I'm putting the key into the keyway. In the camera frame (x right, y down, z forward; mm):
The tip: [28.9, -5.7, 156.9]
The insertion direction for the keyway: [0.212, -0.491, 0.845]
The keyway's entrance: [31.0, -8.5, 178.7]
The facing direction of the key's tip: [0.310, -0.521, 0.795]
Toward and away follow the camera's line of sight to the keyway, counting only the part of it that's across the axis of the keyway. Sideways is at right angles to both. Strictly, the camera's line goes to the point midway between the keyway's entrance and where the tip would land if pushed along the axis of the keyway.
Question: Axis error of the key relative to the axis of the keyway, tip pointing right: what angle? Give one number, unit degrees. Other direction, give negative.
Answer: +6

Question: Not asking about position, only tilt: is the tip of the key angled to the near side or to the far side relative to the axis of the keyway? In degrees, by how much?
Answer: near side, 3°

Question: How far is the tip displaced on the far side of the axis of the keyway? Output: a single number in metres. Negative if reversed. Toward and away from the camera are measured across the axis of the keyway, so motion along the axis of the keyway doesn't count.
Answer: -0.009

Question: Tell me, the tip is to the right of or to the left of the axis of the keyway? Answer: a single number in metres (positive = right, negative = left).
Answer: +0.002
